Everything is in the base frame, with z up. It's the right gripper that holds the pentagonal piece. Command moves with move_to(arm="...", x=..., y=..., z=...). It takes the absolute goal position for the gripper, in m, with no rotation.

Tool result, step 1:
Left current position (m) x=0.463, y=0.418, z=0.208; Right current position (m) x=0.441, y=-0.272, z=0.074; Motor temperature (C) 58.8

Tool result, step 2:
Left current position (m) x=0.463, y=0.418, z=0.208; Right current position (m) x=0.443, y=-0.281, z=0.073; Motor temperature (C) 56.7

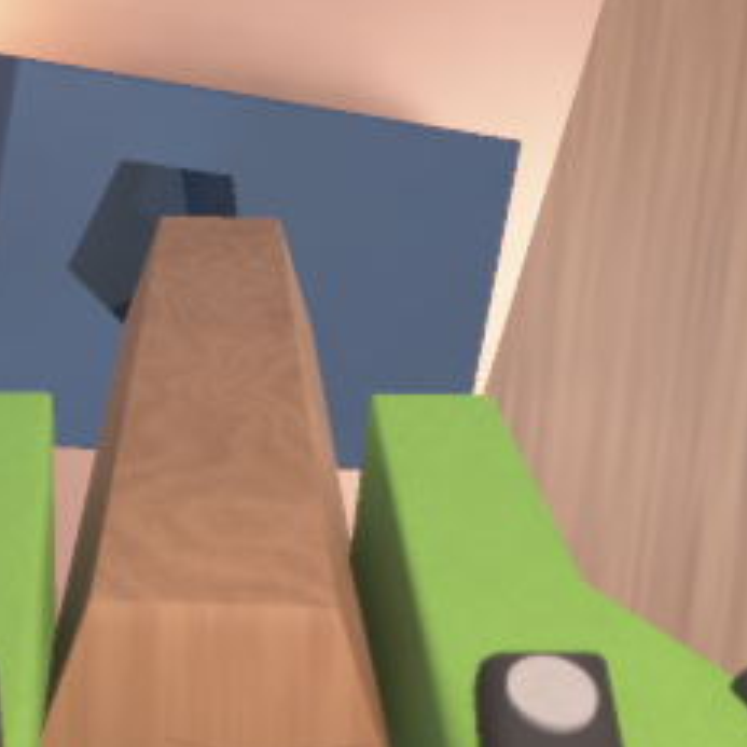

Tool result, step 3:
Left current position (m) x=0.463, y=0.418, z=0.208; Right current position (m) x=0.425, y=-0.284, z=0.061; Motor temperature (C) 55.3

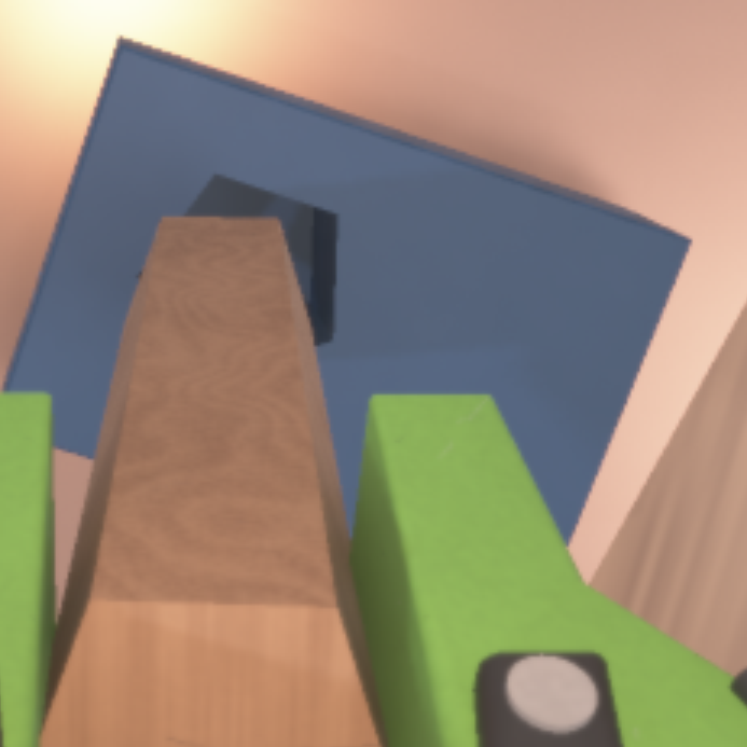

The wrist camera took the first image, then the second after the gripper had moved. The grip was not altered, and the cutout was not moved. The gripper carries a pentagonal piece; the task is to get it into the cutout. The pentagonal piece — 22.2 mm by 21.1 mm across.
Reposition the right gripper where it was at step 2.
move_to(arm="right", x=0.443, y=-0.281, z=0.073)
